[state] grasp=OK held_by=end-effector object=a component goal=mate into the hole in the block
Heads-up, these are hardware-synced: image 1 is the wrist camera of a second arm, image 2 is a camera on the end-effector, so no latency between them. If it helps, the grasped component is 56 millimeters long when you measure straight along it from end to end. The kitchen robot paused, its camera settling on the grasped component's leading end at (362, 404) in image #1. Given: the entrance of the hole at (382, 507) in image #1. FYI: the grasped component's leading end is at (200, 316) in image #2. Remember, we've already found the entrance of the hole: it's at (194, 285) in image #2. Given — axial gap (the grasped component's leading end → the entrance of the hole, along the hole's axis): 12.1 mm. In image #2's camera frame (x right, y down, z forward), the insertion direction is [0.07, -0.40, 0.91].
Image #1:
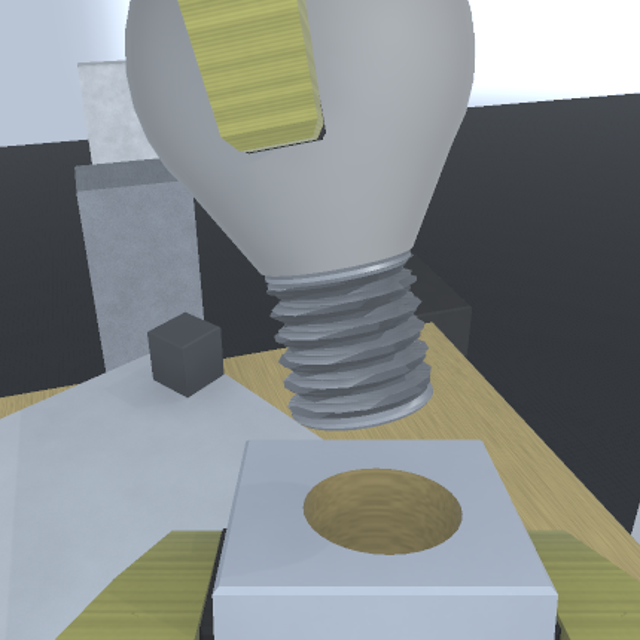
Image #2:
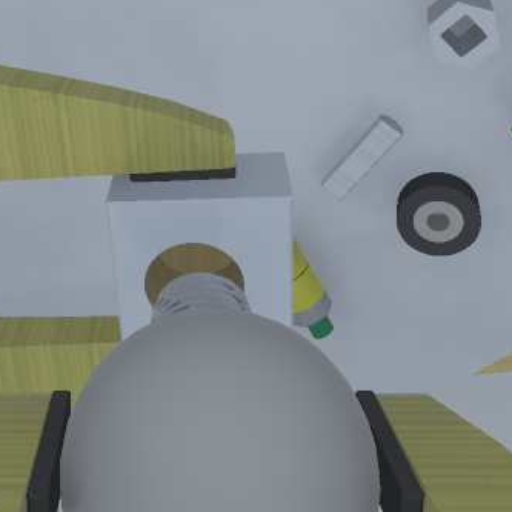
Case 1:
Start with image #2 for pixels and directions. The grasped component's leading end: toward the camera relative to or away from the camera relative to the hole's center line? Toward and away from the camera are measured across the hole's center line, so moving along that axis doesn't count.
toward

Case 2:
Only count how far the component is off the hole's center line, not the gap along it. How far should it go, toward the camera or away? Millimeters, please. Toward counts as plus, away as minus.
-2.5 mm

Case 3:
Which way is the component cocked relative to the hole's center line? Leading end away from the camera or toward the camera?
away

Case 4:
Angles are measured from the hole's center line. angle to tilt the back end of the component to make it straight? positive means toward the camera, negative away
-11°

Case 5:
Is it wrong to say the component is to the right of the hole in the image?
No

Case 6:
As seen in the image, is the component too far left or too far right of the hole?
Too far right

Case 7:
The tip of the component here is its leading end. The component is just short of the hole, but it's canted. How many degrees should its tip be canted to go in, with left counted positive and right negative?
-4°

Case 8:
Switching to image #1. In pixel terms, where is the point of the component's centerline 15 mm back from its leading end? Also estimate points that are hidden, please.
(339, 276)

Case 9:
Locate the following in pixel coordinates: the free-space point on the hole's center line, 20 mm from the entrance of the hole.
(385, 343)

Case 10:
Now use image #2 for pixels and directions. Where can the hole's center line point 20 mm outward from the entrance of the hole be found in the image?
(190, 359)

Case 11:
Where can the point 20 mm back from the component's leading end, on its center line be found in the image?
(207, 381)

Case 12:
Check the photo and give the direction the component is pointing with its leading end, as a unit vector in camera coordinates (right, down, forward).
[0.00, -0.23, 0.97]

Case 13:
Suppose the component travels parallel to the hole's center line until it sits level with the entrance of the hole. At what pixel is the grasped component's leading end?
(202, 274)

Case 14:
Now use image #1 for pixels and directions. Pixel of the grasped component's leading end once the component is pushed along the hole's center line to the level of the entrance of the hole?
(361, 499)

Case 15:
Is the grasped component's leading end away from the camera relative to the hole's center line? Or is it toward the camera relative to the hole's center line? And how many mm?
1.4 mm away
